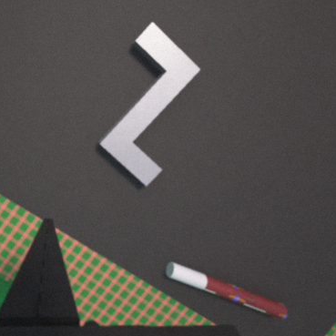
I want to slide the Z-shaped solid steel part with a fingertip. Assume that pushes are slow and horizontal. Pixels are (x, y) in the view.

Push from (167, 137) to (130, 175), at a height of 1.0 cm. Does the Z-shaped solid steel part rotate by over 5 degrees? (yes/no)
yes
